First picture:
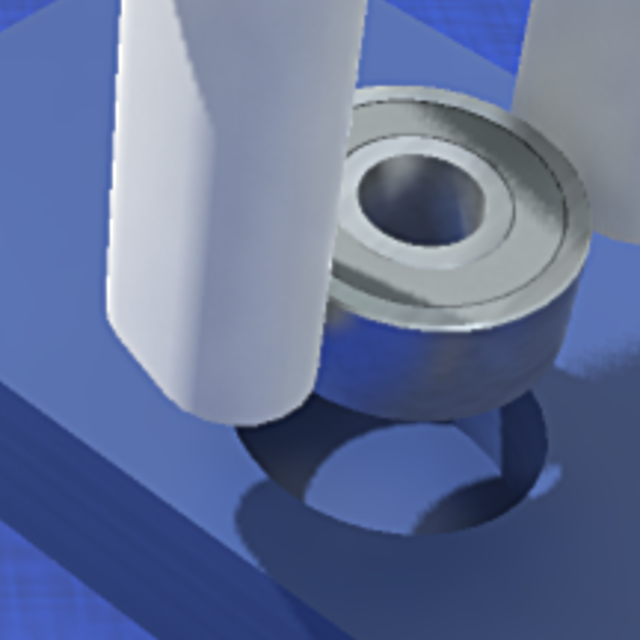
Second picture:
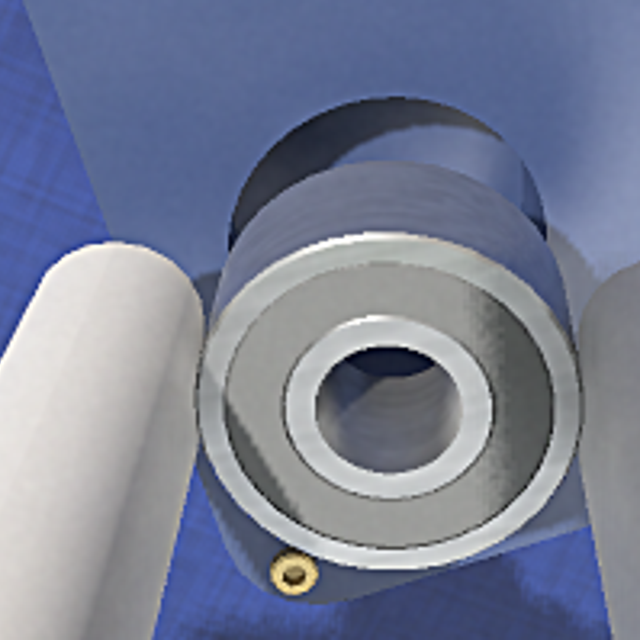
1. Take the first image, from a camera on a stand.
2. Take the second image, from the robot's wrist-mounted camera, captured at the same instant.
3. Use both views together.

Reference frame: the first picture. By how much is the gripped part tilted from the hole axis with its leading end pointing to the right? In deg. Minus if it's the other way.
2

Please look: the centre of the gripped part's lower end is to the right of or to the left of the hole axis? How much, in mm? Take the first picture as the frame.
Left, 1 mm

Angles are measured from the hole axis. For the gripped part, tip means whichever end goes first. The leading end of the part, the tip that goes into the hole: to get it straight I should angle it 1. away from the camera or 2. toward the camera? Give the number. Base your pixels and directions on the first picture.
2

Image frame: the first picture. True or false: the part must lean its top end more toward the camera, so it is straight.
False
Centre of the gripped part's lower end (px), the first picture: (403, 293)
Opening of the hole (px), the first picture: (387, 412)
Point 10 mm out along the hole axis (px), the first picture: (409, 332)
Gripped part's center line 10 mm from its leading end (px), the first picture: (419, 213)
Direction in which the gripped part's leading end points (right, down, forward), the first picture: [-0.05, 0.72, 0.70]
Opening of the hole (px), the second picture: (388, 247)
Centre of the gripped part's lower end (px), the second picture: (391, 320)
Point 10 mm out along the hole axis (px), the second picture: (399, 304)
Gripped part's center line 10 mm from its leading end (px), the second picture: (389, 396)
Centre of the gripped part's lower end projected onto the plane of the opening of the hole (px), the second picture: (377, 237)
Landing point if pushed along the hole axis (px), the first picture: (372, 408)
